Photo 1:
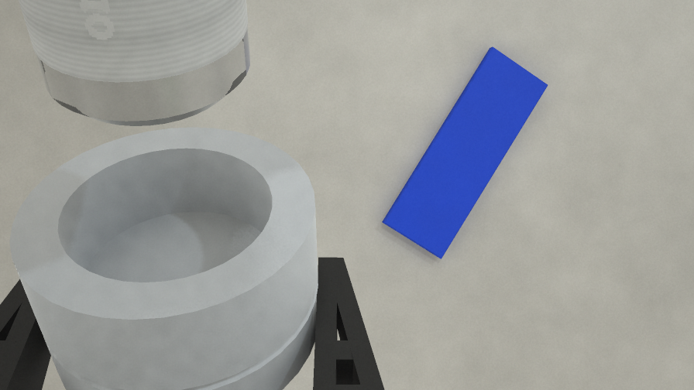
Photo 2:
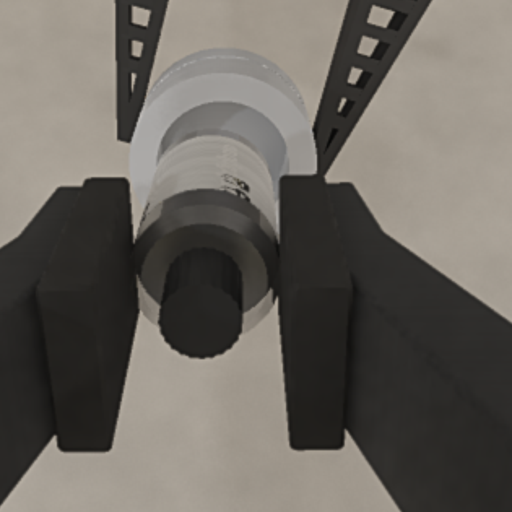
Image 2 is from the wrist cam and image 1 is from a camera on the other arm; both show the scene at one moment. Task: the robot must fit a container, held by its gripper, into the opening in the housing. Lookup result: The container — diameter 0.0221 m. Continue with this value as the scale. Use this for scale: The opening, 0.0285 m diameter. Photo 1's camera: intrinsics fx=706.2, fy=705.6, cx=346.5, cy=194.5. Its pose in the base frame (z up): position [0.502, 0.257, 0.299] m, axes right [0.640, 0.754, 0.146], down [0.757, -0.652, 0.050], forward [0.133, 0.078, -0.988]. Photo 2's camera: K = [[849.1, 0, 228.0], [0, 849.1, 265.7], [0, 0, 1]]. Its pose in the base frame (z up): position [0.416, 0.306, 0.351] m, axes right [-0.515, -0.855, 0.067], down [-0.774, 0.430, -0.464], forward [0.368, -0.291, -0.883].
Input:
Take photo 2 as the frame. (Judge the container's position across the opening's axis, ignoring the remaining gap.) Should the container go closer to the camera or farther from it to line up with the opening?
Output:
Farther
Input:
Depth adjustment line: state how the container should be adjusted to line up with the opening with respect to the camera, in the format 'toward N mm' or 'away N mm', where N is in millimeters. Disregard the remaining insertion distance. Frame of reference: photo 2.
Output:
away 4.8 mm
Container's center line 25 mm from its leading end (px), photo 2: (208, 233)
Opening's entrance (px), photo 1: (167, 207)
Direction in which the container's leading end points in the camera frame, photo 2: [0.01, -0.42, 0.91]
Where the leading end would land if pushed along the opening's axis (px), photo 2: (216, 144)
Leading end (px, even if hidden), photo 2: (213, 183)
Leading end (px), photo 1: (152, 79)
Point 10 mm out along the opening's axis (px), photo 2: (222, 183)
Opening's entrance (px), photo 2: (222, 166)
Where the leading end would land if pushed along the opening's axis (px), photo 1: (181, 228)
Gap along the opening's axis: 22.1 mm
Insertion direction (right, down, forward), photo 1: [0.00, 0.78, 0.62]
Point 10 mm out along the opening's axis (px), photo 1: (155, 146)
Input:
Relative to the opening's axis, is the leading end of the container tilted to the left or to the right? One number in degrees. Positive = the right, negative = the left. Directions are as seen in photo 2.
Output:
0
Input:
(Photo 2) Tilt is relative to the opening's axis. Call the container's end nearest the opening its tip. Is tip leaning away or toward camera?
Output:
away
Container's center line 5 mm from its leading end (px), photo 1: (145, 39)
